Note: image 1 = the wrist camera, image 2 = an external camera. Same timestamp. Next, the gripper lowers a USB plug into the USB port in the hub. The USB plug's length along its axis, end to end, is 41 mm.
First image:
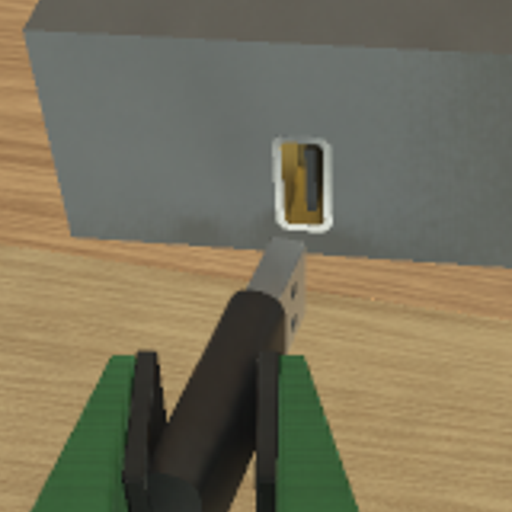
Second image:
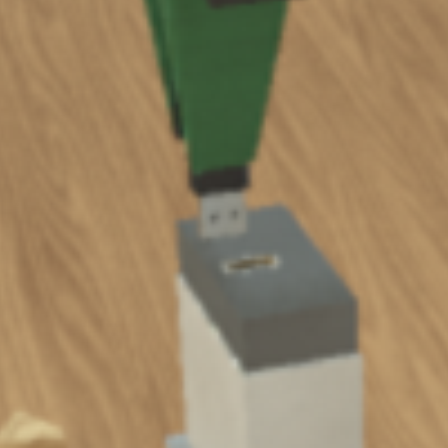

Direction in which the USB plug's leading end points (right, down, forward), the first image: [0.29, -0.73, 0.62]
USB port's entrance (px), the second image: (250, 263)
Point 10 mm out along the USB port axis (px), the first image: (291, 235)
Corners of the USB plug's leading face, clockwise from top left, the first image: (272, 234), (306, 241), (306, 313), (273, 306)
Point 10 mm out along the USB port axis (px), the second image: (248, 230)
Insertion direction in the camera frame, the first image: [0.14, -0.76, 0.63]
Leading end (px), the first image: (289, 275)
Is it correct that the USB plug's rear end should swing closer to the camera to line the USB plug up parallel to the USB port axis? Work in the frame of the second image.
Yes
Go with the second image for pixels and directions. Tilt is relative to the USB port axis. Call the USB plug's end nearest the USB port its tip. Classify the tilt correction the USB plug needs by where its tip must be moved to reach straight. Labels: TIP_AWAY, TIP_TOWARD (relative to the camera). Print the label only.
TIP_AWAY
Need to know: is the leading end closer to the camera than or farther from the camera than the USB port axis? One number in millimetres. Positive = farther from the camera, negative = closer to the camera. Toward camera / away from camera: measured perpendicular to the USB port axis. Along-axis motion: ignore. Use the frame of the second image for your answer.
-1.3
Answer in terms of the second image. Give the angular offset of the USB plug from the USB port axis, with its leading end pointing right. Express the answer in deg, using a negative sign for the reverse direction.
+1
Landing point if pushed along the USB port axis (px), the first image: (300, 226)
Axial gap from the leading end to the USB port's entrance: 9.6 mm
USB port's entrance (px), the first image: (302, 185)
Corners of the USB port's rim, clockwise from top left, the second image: (224, 263), (270, 255), (276, 264), (230, 271)
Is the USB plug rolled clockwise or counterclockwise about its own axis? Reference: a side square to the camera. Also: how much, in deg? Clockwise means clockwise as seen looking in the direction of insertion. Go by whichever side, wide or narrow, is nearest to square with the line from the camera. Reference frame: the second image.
Can't tell exactly from this view: probably between 5° clockwise and 41° counterclockwise. A closer look or another angle would help.
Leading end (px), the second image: (223, 234)
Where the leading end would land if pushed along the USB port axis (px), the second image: (225, 267)
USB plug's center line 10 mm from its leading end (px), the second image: (221, 198)
